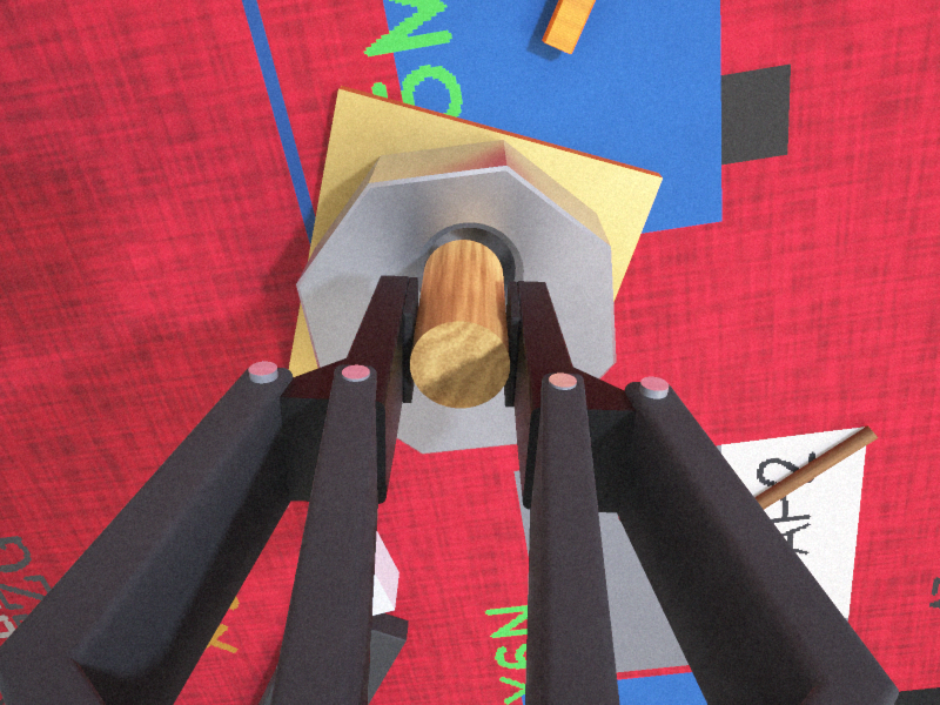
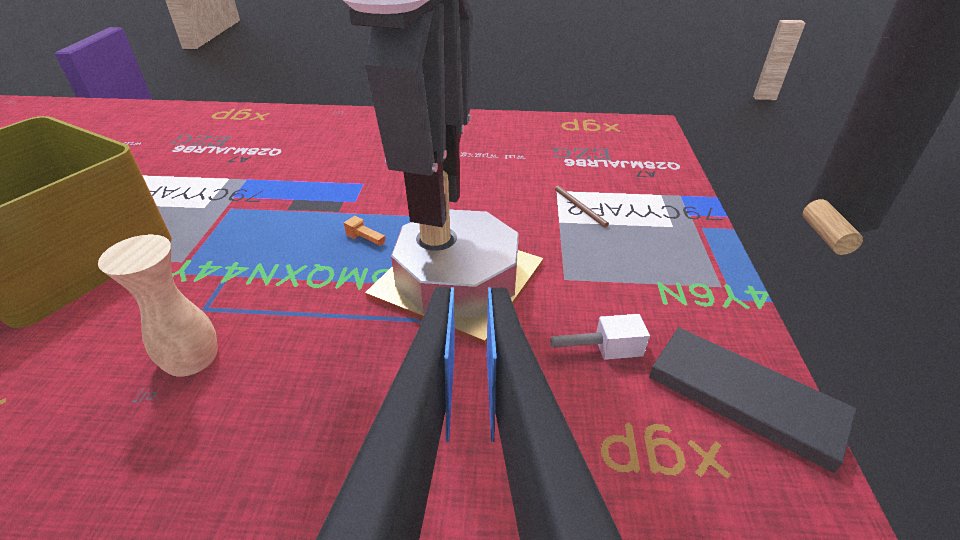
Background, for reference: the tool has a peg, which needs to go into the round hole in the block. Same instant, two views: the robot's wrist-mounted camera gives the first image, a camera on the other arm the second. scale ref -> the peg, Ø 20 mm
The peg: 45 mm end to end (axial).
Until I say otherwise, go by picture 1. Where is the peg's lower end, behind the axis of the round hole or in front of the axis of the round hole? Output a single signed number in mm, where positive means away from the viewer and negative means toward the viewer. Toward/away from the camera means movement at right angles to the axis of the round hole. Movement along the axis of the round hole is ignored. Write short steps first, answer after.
Picture 1: tip at [463, 277], round hole at [469, 274]
Picture 2: tip at [435, 236], round hole at [436, 238]
Let g be the gap along the axis, d the offset away from picture 1's camera, and s the offset to the right in picture 1
s ≈ -1.6 mm
In picture 1 it looks 0.8 mm out along the axis: 0.39 g + 0.92 d + 0.01 s = 0.8
In picture 2 it looks 1.0 mm out along the axis: 0.81 g - 0.21 d + 0.55 s = 1.0
Solving: g = 2.3 mm, d = -0.1 mm
Answer: -0.1

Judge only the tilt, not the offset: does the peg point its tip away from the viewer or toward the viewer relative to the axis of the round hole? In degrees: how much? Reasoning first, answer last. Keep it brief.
If it were straight, the peg would be seen about 23° from end-on
It's seen about 23° from end-on
Its tail end leans 23 - 23 = 0°
Answer: 0°

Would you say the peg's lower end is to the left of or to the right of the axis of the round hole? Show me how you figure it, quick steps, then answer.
Tip at [463, 277], round hole at [469, 274]
Gap along the axis ≈ 2.4 mm
Pushed straight in, it lands at [463, 273]
Its miss has a component of 6.3 px to the left
Scale that way ≈ 3.94 px/mm
Offset = 6.3 / 3.94 = 1.6 mm
Answer: Left
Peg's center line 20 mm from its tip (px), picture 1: [462, 311]
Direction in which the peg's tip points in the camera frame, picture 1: [0.01, -0.48, 0.88]
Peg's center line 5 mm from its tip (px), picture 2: [435, 230]
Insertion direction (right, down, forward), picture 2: [0.00, 0.77, 0.64]
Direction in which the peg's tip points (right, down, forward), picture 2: [0.00, 0.77, 0.64]
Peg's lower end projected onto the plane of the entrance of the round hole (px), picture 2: [435, 239]
